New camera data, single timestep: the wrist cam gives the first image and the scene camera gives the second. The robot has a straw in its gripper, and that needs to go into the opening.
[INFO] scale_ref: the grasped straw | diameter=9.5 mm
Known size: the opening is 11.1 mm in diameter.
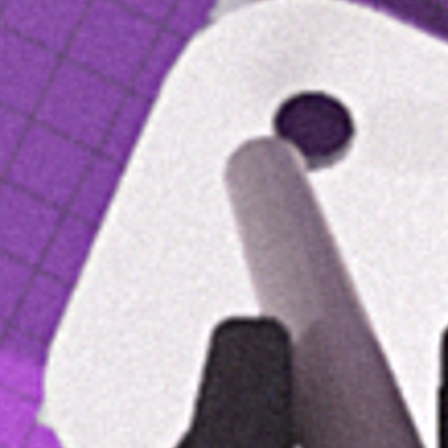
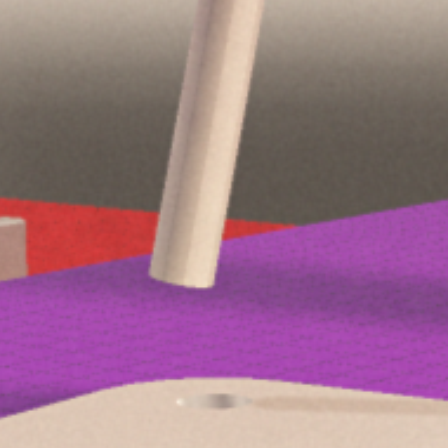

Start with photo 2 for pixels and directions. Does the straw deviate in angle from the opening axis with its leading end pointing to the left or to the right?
Left
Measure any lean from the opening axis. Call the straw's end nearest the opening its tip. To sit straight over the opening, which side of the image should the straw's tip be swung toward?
Right
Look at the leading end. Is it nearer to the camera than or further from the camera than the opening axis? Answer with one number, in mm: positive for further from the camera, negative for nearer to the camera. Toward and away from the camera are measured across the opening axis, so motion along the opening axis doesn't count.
1.9
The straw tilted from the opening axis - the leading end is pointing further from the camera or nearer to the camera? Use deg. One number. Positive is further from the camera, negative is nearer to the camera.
1
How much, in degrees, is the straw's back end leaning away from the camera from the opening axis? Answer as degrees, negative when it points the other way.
-1
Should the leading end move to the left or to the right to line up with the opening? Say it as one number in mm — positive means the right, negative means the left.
4.8
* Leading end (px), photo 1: (263, 174)
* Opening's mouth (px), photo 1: (313, 131)
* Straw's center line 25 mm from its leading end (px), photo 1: (294, 261)
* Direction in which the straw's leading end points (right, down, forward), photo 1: [-0.18, -0.46, 0.87]
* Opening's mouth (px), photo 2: (214, 401)
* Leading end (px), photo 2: (181, 279)
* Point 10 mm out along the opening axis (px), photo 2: (214, 334)
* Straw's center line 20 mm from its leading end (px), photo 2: (204, 146)
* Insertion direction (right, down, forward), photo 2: [0.00, 1.00, 0.07]
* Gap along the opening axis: 17.9 mm
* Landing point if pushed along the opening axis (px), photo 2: (182, 399)
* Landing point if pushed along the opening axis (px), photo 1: (273, 123)
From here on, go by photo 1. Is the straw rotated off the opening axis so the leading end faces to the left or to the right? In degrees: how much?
10° left
